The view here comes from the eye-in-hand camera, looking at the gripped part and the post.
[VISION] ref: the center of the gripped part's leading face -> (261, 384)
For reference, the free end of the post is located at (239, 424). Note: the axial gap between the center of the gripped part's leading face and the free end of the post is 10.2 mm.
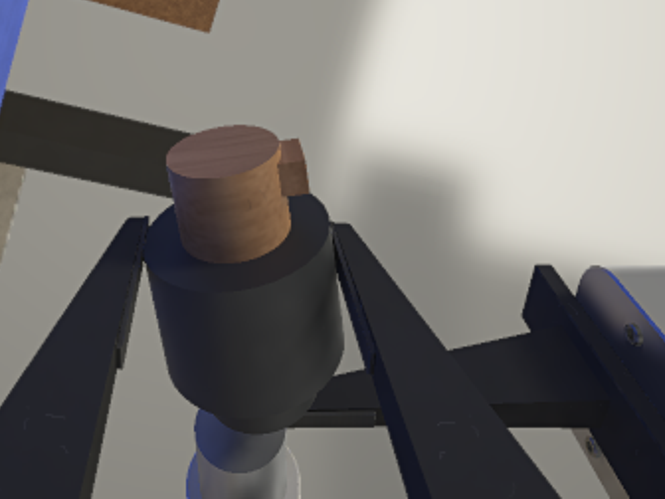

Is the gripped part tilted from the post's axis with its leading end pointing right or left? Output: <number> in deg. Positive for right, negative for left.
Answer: +6
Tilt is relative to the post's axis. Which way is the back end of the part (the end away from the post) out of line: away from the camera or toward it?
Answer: Away from the camera
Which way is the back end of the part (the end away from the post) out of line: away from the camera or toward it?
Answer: Away from the camera
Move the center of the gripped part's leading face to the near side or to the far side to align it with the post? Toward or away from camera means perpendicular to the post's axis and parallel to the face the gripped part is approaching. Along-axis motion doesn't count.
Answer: near side
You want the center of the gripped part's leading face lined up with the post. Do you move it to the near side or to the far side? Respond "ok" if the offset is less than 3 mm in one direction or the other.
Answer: ok
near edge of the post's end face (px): (241, 473)
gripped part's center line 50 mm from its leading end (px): (227, 180)
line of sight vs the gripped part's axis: 45°
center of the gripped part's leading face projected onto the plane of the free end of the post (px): (263, 416)
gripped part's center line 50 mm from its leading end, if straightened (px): (254, 196)
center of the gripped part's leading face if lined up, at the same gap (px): (238, 392)
